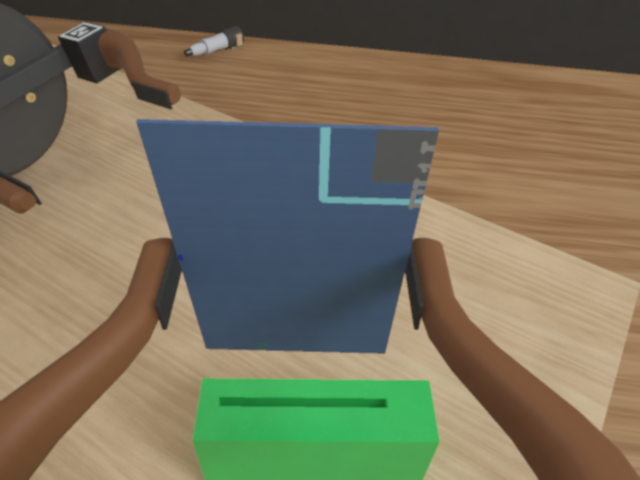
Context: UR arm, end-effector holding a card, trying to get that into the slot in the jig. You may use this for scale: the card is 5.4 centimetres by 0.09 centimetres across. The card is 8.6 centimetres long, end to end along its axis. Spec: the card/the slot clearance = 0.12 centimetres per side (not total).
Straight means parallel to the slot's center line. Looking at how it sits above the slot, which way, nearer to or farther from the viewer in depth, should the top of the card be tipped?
Away from the viewer

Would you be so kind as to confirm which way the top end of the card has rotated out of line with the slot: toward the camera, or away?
Toward

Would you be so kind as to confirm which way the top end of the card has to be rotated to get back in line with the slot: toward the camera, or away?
Away

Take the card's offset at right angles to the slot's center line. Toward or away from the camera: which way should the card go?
Toward the camera

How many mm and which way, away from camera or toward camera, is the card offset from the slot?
2 mm away from the camera.

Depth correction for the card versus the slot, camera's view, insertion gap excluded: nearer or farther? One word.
nearer

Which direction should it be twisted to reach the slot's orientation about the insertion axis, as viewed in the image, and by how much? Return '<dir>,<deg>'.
counterclockwise,2

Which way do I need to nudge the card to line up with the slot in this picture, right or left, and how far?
Right, 3 mm
